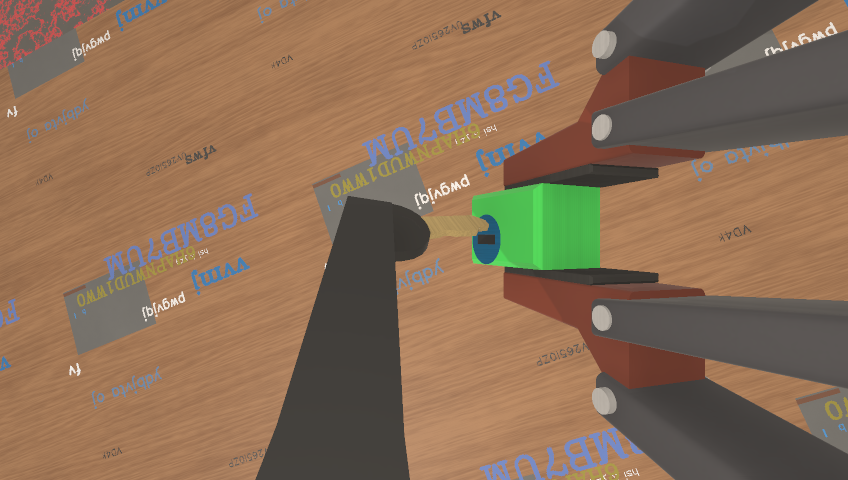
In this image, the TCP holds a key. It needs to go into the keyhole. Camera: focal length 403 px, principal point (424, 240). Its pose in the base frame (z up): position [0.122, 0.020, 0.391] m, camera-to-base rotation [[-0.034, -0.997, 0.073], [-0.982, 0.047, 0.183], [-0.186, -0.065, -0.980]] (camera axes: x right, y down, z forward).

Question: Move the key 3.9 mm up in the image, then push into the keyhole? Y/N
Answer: No. That move goes the wrong way. Swing the key's tail end 3 degrees up in the image, pivoting on its tip. Twist it 36 degrees counterclockwise, as seen from its tail end. Shift the key 3.9 mm down in the image. Then slide it straight in.
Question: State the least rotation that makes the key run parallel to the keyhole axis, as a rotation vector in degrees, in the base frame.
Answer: [1, 2, -2]
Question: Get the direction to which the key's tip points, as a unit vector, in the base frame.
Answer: [0.05, -0.82, -0.56]
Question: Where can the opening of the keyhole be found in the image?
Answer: (485, 239)
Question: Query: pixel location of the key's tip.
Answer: (486, 225)
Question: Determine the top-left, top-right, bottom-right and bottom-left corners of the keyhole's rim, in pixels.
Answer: (477, 234), (494, 234), (494, 244), (477, 244)
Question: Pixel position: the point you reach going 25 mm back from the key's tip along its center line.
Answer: (402, 229)
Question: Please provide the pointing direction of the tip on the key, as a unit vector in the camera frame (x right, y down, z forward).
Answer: [0.91, -0.05, 0.41]
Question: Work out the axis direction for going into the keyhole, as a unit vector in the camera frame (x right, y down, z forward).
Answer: [0.91, 0.00, 0.43]
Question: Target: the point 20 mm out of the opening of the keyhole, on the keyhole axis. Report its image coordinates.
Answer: (420, 239)
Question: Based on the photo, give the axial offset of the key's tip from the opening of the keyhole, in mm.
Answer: 0.2 mm
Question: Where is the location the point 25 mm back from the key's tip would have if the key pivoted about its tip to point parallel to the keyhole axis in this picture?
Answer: (402, 223)
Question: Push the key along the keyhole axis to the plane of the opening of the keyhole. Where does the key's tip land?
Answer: (486, 225)
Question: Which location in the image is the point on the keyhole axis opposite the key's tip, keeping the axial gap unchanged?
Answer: (485, 239)
